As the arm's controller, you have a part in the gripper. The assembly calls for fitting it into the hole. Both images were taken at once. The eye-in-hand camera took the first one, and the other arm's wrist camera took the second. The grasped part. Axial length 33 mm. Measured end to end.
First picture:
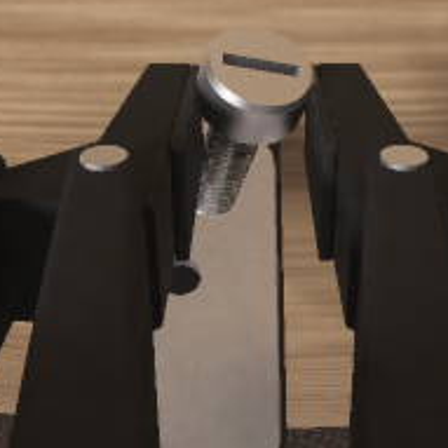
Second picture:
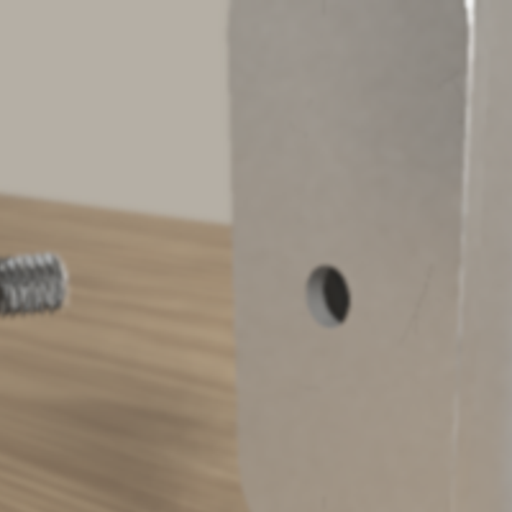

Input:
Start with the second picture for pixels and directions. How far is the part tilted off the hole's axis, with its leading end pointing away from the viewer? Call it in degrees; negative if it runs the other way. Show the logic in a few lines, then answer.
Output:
If it were straight, the part would be seen about 56° from end-on
It's seen about 69° from end-on
Its tail end leans 69 - 56 = 13° away from the viewer, so its leading end points toward the viewer
Answer: -13

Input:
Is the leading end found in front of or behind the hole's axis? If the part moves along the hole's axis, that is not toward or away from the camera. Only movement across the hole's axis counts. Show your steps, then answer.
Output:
The second picture: leading end at [57, 283], hole at [327, 296]
The first picture: leading end at [210, 197], hole at [180, 276]
Let g be the gap along the axis, d the offset away from the second picture's camera, and s the offset downward in the second picture
s ≈ -7.5 mm
In the second picture it looks 34.0 mm out along the axis: 0.71 g + 0.71 d + 0.02 s = 34.0
In the first picture it looks 7.3 mm across the axis (right is positive): 1.0 d = 7.3
Solving: g = 40.8 mm, d = 7.3 mm
Answer: behind

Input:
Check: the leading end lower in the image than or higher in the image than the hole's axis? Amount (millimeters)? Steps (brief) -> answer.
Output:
Leading end at [57, 283], hole at [327, 296]
Gap along the axis ≈ 41.1 mm
Pushed straight in, it lands at [285, 250]
Its miss has a component of 52.6 px toward the top of the picture
Scale that way ≈ 6.97 px/mm
Offset = 52.6 / 6.97 = 7.5 mm
Answer: higher, 7.5 mm

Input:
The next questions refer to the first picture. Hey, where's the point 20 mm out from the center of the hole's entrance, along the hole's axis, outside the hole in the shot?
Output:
[171, 230]

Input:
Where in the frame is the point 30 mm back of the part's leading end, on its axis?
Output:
[255, 81]

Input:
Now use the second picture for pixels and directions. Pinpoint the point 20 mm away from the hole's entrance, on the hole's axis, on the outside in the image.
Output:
[226, 315]

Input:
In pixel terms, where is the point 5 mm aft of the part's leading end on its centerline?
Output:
[20, 286]

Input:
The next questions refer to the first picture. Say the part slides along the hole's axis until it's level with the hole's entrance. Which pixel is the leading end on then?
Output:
[220, 300]

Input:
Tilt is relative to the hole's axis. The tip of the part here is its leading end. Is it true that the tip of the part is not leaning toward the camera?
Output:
Yes

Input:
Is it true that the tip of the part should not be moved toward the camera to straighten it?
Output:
No
